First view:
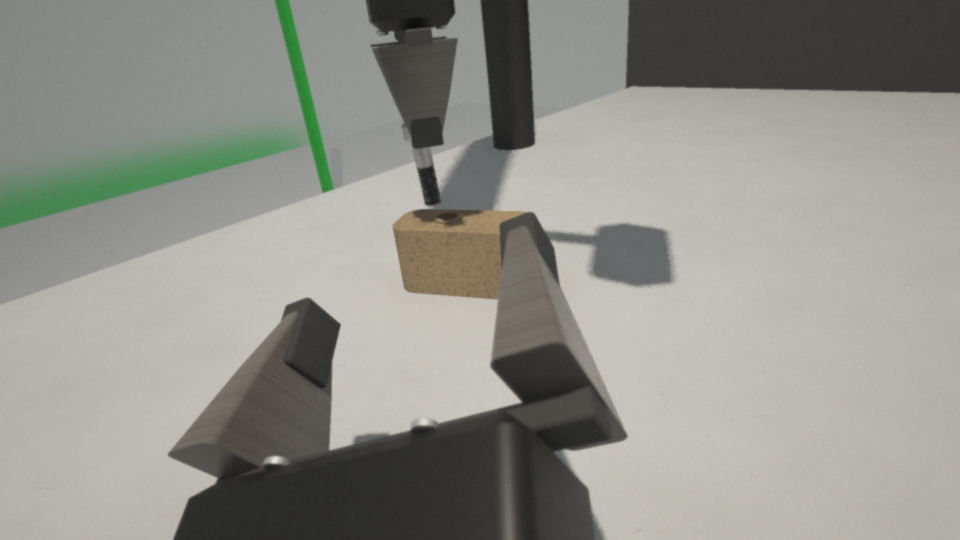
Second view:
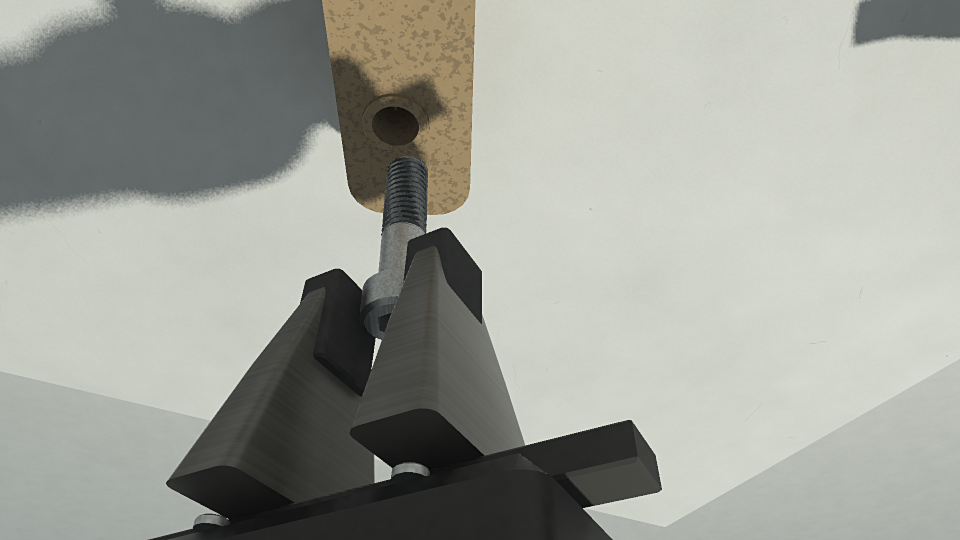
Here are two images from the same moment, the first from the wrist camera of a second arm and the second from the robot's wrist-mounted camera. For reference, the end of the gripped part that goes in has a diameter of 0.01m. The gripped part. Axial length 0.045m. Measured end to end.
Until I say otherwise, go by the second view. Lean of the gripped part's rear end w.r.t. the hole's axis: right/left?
right
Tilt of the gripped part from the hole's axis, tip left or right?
left
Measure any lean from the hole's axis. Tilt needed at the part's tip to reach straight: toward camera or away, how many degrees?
Away, 3°
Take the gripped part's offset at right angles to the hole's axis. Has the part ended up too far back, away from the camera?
Yes
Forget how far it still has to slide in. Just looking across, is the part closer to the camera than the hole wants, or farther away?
farther away
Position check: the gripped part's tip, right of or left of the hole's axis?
right
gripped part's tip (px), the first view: (433, 203)
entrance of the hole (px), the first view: (447, 216)
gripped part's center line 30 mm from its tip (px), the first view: (421, 150)
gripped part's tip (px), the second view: (407, 170)
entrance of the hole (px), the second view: (395, 126)
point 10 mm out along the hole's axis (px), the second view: (391, 151)
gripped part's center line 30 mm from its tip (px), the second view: (402, 265)
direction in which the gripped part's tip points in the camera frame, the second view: [-0.03, -0.76, 0.65]
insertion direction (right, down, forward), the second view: [0.00, -0.73, 0.69]
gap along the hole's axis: 8.8 mm
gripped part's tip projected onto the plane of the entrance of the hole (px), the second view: (410, 148)
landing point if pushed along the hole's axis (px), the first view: (435, 217)
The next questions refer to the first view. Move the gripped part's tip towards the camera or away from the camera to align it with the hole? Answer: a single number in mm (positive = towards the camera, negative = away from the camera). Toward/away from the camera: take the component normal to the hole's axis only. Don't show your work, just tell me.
-0.5
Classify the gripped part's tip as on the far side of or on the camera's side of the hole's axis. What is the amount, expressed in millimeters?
camera's side, 0.5 mm
